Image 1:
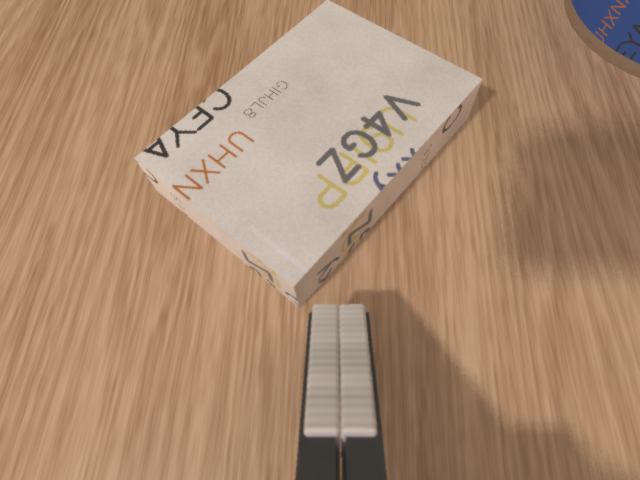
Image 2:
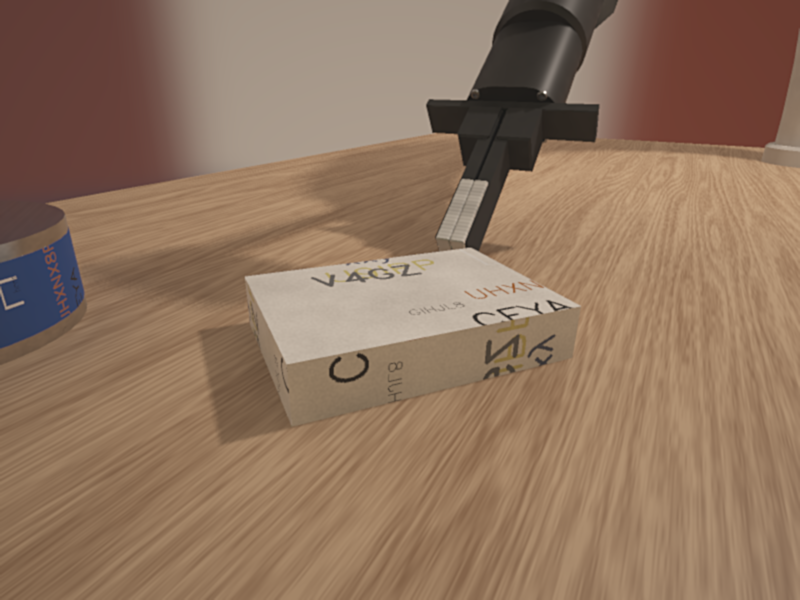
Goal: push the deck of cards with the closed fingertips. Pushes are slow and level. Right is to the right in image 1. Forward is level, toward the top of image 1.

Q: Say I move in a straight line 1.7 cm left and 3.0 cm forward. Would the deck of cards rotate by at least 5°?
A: Yes
